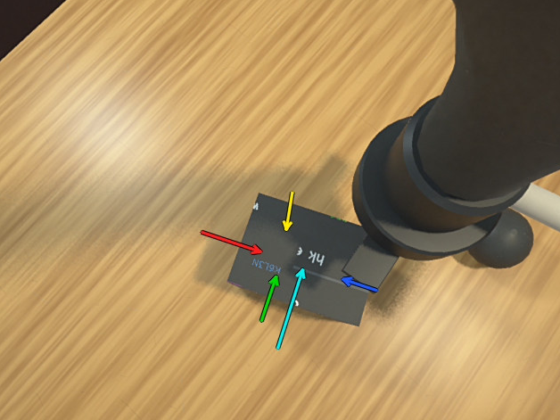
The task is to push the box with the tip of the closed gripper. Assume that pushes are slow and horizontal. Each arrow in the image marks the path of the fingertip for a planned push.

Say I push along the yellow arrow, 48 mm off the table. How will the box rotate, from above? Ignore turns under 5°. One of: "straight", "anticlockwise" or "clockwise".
anticlockwise
